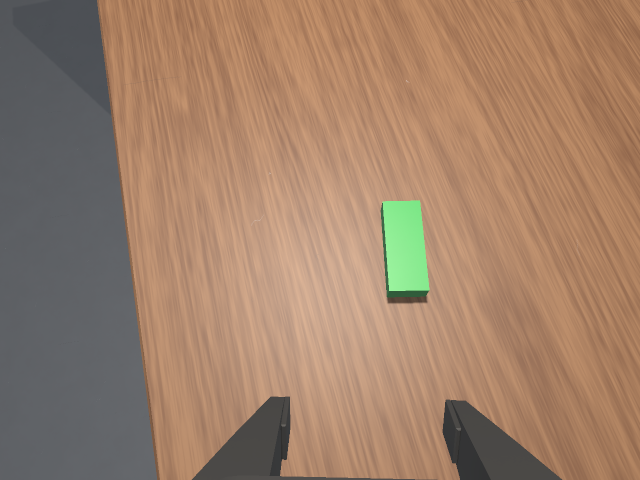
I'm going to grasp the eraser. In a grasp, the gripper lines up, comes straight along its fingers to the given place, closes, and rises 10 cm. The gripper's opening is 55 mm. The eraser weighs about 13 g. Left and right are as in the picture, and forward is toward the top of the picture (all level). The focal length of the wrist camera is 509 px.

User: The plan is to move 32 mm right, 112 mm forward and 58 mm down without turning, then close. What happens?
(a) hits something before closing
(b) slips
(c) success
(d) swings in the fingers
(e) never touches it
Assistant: e

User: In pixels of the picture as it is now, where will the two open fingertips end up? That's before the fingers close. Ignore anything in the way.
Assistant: [360, 206] and [460, 207]
